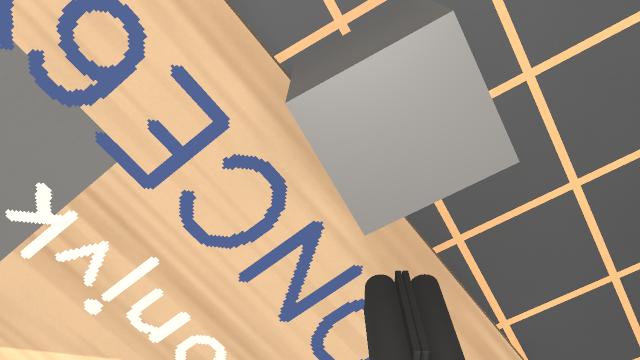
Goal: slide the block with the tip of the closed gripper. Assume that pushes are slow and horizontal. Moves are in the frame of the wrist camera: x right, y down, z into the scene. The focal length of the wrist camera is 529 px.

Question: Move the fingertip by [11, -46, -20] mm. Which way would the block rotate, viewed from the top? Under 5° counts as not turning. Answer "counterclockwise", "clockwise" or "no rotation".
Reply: counterclockwise

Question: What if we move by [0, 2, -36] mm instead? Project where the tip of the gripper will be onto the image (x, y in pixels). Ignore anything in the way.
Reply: [435, 358]
